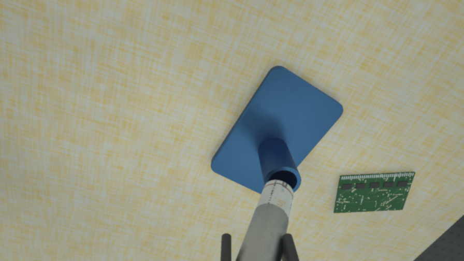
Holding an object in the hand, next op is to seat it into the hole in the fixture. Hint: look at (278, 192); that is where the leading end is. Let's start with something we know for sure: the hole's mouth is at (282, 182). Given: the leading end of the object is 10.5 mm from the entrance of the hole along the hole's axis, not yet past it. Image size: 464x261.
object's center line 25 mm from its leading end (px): (270, 218)
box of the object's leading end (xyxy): [263, 179, 293, 204]
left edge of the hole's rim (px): (268, 185)
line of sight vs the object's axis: 40°
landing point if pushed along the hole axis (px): (275, 182)
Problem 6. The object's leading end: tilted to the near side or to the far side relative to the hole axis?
far side
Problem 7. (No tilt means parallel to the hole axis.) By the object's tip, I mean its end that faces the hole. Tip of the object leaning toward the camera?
No
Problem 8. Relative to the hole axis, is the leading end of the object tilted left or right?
right
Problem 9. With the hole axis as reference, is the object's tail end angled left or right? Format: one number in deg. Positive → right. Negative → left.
-20
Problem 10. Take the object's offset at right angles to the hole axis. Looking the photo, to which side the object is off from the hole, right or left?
Left
